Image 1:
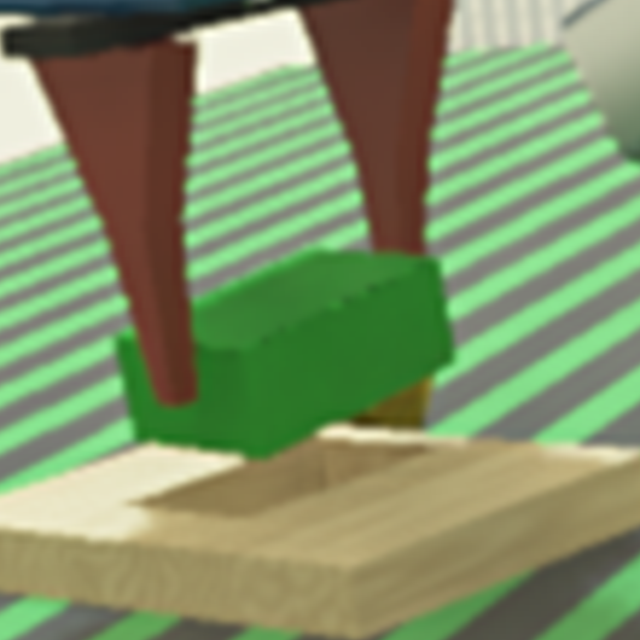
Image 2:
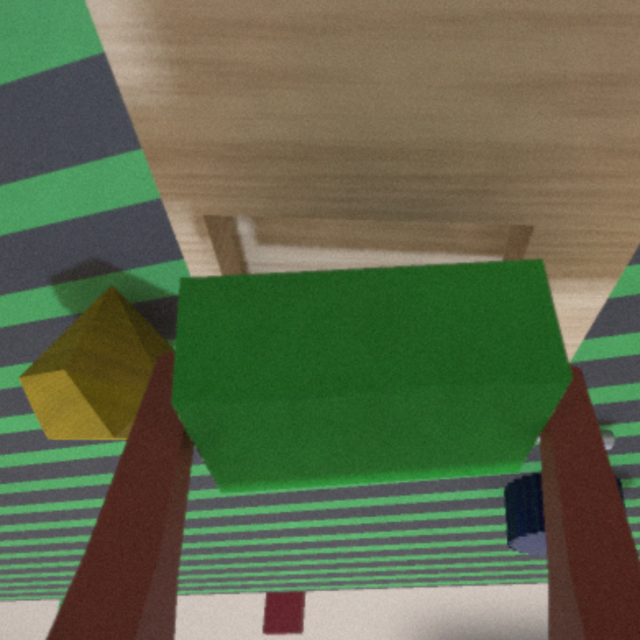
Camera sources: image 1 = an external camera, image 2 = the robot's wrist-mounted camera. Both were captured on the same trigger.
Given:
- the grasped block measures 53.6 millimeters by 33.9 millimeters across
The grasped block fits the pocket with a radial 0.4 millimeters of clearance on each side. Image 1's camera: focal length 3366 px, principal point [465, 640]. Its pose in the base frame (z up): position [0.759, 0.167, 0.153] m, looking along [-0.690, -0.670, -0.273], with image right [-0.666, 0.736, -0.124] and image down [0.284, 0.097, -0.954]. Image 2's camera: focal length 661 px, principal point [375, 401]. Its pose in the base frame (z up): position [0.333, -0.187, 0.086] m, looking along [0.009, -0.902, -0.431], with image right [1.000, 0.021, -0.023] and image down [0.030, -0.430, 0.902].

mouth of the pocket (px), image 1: [284, 475]
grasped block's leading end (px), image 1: [298, 404]
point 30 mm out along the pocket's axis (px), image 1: [262, 320]
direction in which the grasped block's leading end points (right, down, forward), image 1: [0.16, 0.91, 0.37]
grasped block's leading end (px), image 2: [363, 330]
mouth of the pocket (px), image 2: [368, 283]
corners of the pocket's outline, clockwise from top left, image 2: [203, 214], [535, 225], [495, 335], [238, 327]
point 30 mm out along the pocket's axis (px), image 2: [363, 430]
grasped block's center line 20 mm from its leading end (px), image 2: [372, 437]
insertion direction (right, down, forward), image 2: [0.02, -0.90, 0.43]
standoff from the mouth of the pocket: 14.0 mm
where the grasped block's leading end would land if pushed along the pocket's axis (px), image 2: [365, 263]
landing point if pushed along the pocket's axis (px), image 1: [308, 476]
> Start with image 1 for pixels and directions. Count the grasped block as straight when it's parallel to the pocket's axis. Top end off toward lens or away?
toward
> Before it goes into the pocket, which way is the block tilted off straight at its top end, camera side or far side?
Camera side
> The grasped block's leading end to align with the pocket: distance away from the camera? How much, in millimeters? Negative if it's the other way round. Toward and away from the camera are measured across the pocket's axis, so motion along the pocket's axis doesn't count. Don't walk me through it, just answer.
4.0
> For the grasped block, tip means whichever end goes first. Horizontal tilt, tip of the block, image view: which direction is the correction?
Left
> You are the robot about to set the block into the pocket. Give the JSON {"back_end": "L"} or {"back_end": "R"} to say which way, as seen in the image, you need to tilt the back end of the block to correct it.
{"back_end": "R"}
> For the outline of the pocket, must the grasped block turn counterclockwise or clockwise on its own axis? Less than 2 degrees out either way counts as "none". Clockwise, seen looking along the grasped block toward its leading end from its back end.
none
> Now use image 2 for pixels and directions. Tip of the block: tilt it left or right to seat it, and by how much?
Right by 6°
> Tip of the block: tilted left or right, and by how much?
Left by 6°
